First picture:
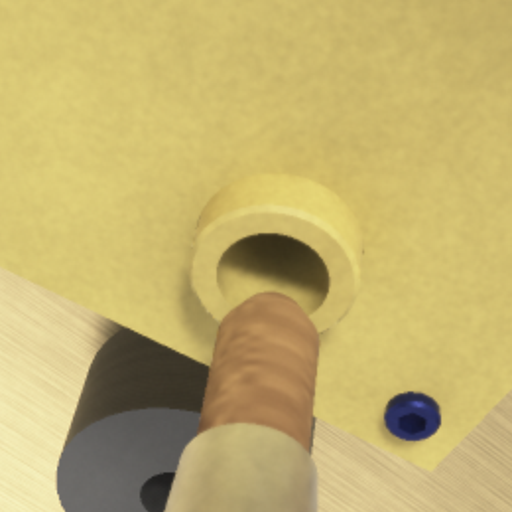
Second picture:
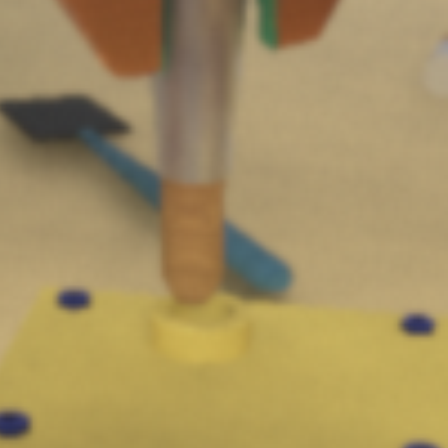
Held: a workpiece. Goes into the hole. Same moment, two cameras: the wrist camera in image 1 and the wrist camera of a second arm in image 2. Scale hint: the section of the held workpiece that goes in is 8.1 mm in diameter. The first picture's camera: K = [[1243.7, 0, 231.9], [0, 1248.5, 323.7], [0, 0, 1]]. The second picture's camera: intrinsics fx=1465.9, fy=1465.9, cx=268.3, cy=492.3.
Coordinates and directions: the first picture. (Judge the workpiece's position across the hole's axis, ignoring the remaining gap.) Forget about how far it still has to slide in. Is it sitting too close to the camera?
No
